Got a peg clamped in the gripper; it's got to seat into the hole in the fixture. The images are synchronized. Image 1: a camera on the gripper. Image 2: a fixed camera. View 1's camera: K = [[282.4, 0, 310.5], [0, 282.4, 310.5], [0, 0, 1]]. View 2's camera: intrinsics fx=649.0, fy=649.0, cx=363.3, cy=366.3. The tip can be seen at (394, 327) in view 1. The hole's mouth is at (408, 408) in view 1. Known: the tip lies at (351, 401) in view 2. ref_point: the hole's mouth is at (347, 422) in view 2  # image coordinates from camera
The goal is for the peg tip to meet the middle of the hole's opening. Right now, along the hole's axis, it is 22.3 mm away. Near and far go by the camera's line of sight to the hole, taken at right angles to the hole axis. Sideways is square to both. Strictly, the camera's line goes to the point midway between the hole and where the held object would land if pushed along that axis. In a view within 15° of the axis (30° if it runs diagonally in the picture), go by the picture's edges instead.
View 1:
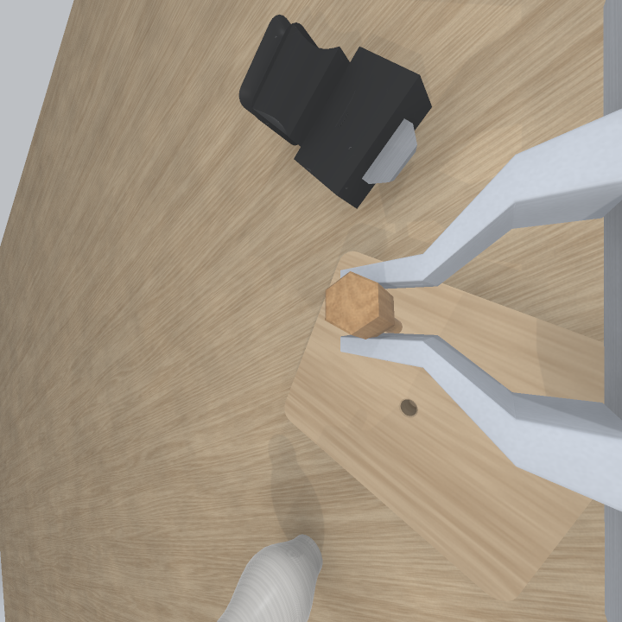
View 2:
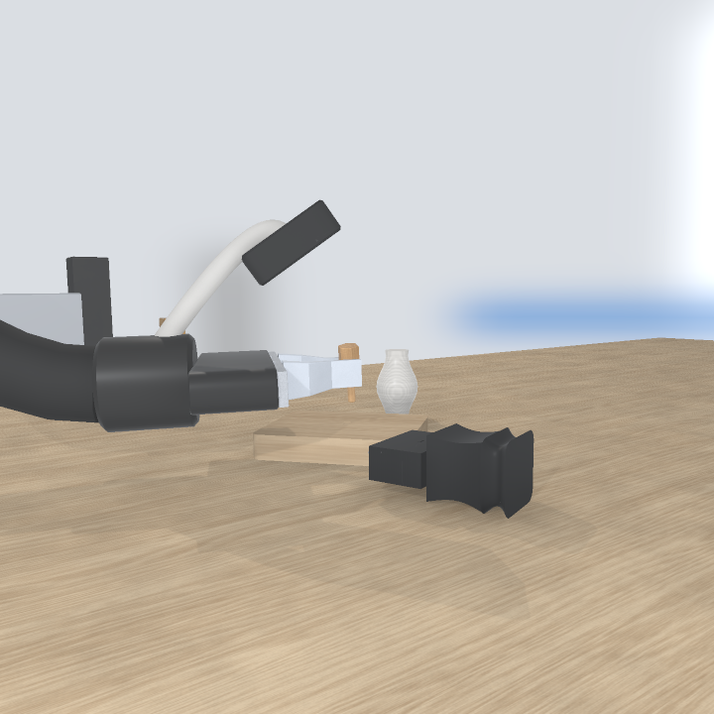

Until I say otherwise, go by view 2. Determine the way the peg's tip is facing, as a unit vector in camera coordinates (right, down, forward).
[0.06, 0.95, 0.31]

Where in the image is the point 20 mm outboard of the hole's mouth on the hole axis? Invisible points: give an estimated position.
(346, 396)

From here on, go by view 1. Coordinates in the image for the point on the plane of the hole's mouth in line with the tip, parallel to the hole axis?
(412, 324)

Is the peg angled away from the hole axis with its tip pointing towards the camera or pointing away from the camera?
away

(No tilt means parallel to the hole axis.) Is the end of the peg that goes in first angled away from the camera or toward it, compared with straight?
away

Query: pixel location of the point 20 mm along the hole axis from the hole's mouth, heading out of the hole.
(391, 423)

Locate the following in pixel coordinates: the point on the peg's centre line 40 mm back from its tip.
(350, 302)

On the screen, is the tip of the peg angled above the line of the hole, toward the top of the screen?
No

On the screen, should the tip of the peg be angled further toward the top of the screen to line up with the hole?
Yes

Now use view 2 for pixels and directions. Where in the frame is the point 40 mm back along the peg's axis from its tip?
(348, 346)

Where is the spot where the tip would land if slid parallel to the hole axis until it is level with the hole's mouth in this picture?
(352, 432)

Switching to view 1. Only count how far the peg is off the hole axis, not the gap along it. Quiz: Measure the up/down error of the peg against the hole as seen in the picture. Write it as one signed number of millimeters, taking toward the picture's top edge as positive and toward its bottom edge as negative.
+27.4 mm

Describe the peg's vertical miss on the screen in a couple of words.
Too far up

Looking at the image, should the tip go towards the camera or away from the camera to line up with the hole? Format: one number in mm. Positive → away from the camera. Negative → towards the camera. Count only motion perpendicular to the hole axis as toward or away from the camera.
21.1

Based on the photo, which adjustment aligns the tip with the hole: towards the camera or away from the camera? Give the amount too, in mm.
away, 21.1 mm

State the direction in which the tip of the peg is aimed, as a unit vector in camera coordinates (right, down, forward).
[0.50, 0.19, 0.85]

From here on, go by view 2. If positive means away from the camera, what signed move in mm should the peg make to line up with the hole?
+34.4 mm

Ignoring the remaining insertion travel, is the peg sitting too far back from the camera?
No.
